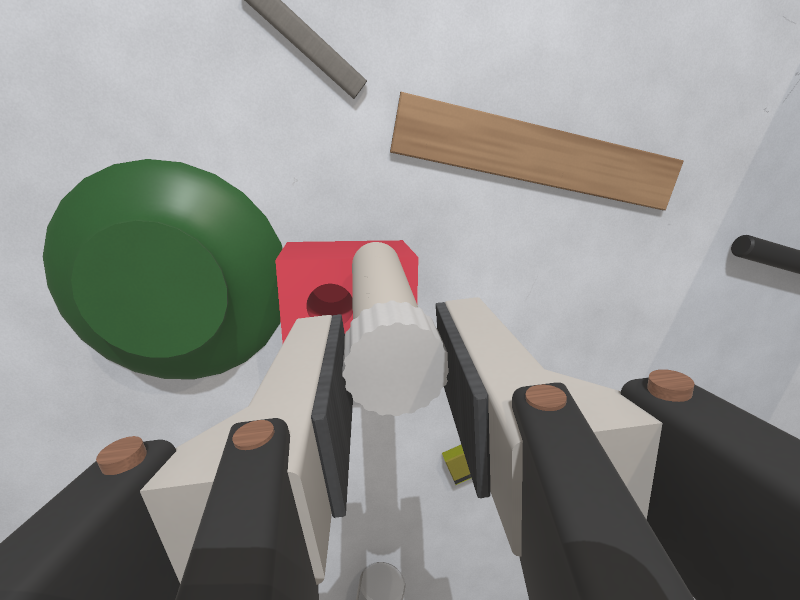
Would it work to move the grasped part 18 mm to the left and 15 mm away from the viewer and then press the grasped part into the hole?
No. Tilt the grasped part's tail end 3 deg to the right and 3 deg toward the viewer, pivoting on its tip. Then make that move, and guide it straight in.
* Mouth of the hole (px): [330, 306]
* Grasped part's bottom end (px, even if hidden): [375, 264]
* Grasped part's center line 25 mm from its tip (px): [380, 289]
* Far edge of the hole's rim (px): [334, 327]
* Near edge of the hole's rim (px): [326, 283]
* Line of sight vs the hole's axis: 19 deg
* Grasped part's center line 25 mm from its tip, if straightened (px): [384, 284]
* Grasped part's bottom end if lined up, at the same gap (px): [330, 313]
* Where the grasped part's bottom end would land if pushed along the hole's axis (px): [373, 259]
